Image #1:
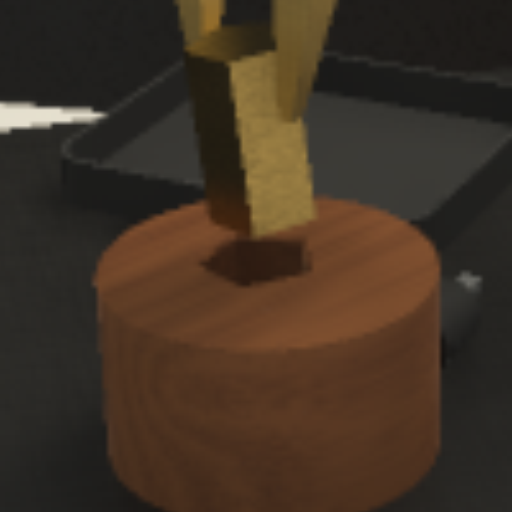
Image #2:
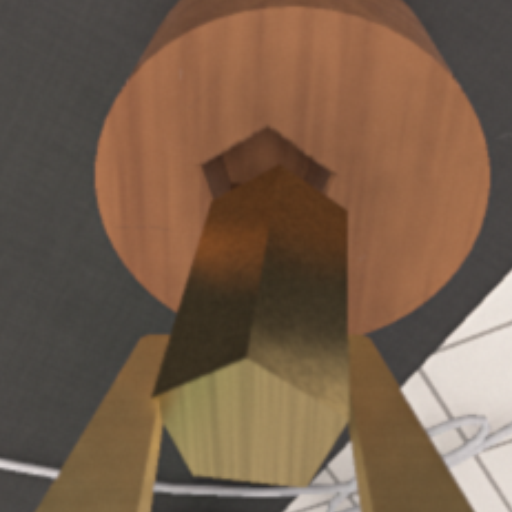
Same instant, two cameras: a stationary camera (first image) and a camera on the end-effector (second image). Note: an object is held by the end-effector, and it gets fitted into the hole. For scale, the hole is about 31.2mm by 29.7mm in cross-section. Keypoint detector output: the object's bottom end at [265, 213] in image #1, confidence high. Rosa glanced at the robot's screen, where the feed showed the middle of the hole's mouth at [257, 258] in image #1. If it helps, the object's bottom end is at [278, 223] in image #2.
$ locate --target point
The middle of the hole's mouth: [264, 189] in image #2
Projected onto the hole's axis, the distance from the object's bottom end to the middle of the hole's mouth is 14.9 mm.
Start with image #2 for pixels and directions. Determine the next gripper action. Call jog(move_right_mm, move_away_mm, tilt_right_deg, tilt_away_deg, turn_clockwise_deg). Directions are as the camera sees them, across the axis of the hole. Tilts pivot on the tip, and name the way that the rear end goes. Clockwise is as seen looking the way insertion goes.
jog(-3.5, 0.6, 4, -4, 2)
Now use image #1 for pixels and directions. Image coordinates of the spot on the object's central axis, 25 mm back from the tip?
[253, 129]
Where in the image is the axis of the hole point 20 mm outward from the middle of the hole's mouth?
[255, 192]
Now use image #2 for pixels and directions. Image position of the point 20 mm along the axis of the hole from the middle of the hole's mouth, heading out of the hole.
[261, 239]
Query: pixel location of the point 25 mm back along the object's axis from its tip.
[266, 307]
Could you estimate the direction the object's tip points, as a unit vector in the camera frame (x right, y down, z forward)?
[0.12, -0.47, 0.87]
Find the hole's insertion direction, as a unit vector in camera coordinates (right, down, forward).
[0.05, -0.42, 0.91]
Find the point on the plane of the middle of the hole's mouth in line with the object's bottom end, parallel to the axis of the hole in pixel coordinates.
[279, 188]
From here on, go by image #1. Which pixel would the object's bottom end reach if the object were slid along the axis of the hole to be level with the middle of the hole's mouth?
[267, 261]
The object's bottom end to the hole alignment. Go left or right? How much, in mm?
3 mm left
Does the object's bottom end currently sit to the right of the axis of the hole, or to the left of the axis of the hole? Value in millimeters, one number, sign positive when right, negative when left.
+3
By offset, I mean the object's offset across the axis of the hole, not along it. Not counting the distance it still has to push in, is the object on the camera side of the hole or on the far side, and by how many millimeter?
On the camera side, 2 mm.
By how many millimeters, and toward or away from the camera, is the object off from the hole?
2 mm toward the camera.
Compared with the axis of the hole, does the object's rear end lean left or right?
Left
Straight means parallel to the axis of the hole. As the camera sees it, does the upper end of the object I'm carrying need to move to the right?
Yes
